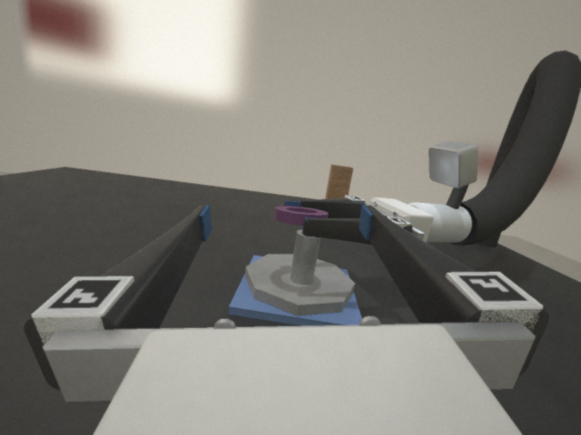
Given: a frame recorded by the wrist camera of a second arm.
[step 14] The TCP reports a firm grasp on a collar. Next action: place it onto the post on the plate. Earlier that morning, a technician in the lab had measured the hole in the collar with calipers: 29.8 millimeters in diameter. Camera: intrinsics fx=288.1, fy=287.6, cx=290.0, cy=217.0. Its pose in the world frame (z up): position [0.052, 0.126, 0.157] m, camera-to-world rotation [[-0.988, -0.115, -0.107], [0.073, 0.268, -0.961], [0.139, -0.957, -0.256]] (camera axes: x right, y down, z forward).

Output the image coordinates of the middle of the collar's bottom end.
[300, 220]

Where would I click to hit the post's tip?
[309, 233]

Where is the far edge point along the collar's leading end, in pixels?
[301, 216]

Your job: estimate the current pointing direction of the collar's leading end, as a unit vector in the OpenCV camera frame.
[-0.10, 0.98, 0.16]

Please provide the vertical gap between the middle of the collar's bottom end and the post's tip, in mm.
14.3

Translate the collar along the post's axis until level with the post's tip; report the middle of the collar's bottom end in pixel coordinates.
[298, 234]

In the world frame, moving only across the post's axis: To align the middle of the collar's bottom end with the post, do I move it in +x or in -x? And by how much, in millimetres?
11.6 mm -x

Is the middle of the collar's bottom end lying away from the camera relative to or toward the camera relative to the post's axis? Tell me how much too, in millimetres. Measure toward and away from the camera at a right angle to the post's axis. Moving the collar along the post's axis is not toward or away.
Hard to tell from this view: somewhere between 15.0 mm toward and 1.0 mm toward. I'd look again from closer, or from another side.

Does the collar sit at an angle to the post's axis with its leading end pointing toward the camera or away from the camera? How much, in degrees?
6° toward

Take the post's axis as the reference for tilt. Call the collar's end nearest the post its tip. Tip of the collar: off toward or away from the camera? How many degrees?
Toward, 6°

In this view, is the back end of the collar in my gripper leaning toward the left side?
Yes

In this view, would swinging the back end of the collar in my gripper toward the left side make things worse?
Yes

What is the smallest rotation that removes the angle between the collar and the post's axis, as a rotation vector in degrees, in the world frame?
[-6, -2, 0]

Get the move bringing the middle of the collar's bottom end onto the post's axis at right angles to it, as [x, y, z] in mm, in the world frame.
[-11.6, -7.8, 0.0]

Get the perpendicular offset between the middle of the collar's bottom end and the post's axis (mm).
14.0
